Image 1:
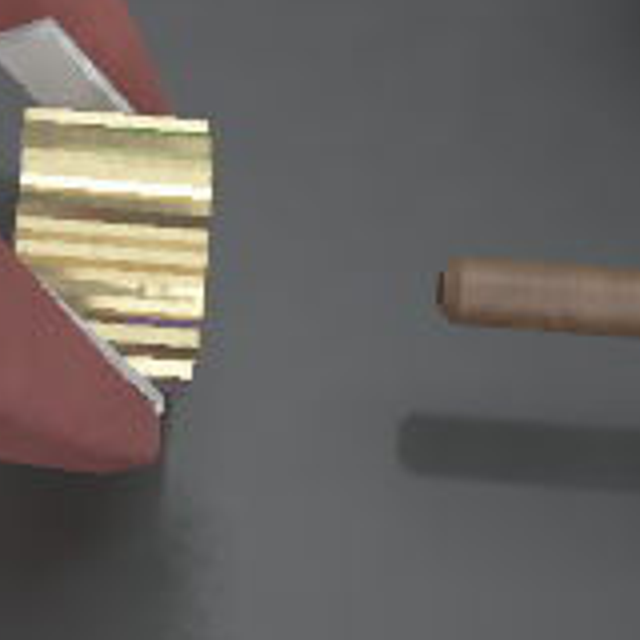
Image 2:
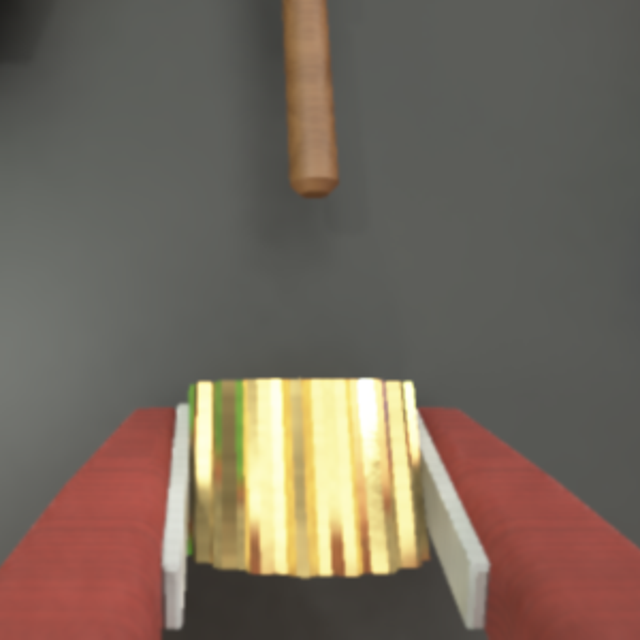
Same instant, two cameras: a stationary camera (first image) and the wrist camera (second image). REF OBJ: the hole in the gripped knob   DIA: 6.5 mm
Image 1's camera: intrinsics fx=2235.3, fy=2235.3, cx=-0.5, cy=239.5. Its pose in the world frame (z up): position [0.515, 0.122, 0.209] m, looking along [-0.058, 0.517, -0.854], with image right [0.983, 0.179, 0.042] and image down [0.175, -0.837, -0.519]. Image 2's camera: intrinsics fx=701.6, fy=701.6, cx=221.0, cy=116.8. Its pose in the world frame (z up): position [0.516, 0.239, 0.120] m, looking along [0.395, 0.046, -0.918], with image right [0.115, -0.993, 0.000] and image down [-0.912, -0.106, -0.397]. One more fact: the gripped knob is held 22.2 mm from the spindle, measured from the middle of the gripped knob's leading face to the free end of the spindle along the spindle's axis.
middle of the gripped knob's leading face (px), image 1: (194,256)
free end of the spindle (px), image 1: (440,289)
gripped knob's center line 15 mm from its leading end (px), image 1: (32,243)
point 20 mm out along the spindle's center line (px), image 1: (220,272)
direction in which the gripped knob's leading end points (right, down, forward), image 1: [1.00, 0.08, 0.00]
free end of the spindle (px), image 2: (314,194)
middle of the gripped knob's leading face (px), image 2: (299,385)
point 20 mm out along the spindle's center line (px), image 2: (324,363)
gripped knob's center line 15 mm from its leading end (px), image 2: (305,535)
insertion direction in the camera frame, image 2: [0.00, -0.92, 0.40]
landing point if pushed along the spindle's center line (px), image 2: (291,199)
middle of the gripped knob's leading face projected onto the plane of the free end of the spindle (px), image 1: (434,275)

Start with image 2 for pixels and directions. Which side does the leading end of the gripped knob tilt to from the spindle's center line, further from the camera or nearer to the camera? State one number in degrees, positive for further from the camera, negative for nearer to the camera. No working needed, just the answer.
0

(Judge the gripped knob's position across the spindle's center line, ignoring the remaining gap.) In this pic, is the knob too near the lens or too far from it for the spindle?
Too far

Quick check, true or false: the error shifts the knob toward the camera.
False

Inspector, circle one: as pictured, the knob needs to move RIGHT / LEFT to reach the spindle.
Right

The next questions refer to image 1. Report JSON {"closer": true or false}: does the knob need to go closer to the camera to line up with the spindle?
{"closer": true}
